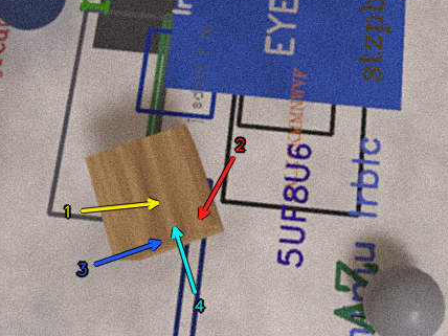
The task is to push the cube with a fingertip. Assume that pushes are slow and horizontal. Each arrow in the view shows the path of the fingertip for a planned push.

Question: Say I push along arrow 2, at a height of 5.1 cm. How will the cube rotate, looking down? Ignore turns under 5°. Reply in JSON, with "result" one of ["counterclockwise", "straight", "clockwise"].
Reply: {"result": "clockwise"}
